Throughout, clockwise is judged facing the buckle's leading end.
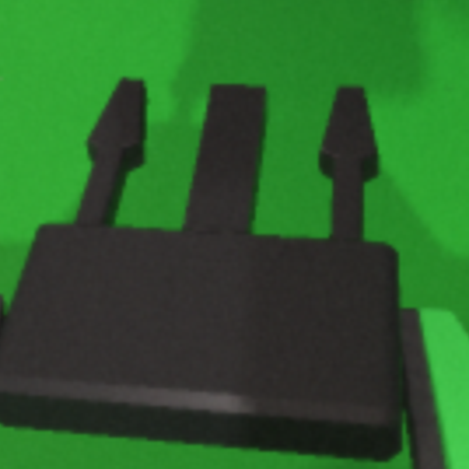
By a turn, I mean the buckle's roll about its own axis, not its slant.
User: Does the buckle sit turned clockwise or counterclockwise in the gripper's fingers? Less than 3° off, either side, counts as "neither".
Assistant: clockwise
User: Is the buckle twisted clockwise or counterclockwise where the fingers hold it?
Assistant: clockwise
